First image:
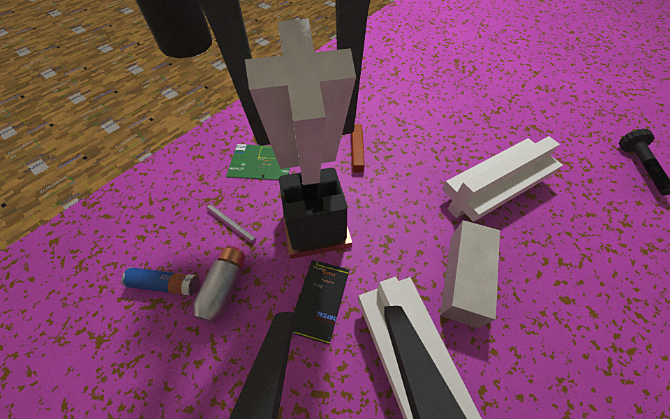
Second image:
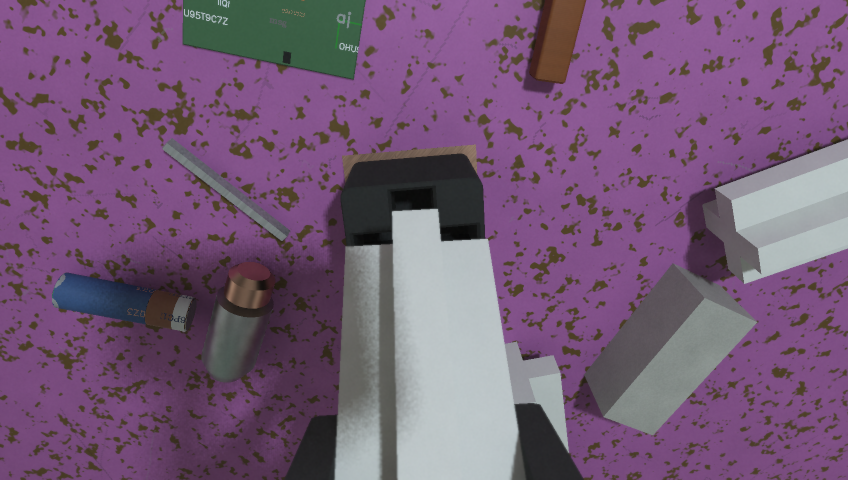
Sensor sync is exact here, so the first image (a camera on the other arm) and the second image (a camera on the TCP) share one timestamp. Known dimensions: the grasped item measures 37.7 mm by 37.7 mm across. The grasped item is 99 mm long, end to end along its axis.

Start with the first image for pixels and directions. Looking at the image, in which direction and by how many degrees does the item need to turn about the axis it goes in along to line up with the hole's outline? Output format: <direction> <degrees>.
counterclockwise 2

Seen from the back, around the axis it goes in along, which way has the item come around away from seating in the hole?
Clockwise

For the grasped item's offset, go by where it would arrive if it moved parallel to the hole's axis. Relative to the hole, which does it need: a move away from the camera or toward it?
toward

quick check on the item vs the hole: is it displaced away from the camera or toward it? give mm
away from the camera, 8.2 mm

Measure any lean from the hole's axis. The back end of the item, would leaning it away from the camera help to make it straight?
Yes
